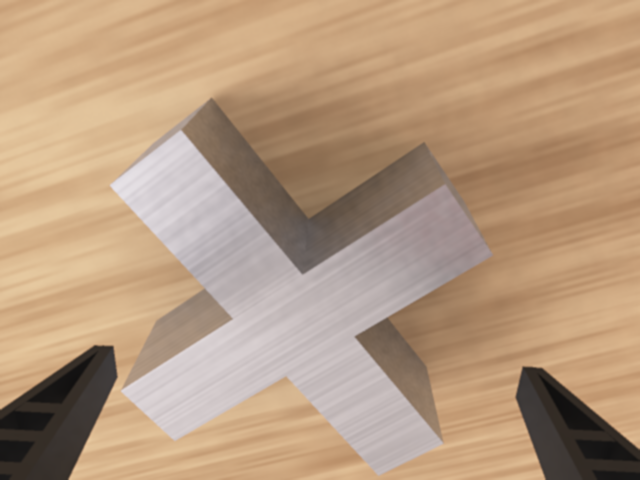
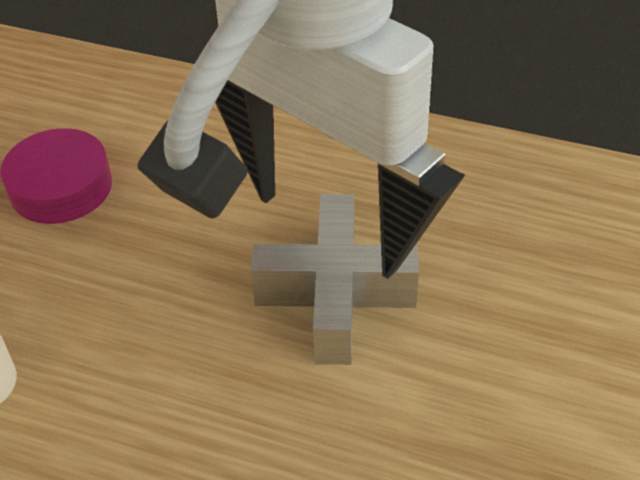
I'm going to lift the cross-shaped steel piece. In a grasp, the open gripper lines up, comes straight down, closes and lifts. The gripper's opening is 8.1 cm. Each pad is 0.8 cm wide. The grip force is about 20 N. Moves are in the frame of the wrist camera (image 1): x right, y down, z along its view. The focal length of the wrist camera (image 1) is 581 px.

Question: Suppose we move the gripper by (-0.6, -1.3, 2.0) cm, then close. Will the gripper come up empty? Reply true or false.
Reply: false
